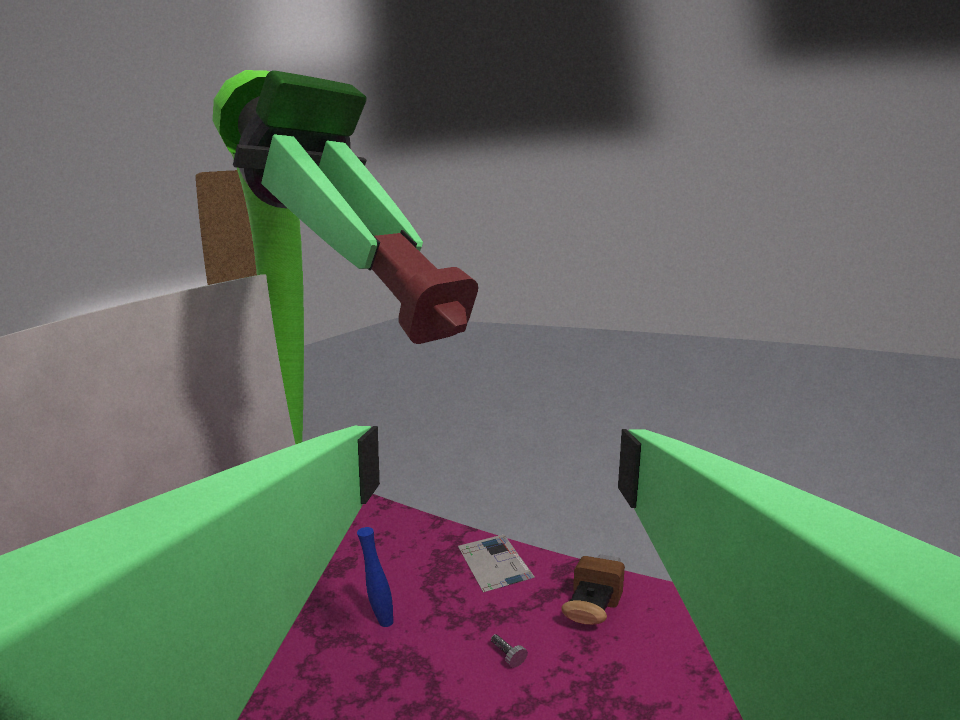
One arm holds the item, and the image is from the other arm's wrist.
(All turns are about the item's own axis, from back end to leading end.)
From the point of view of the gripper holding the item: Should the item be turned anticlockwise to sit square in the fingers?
Yes

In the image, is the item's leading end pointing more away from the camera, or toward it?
Toward
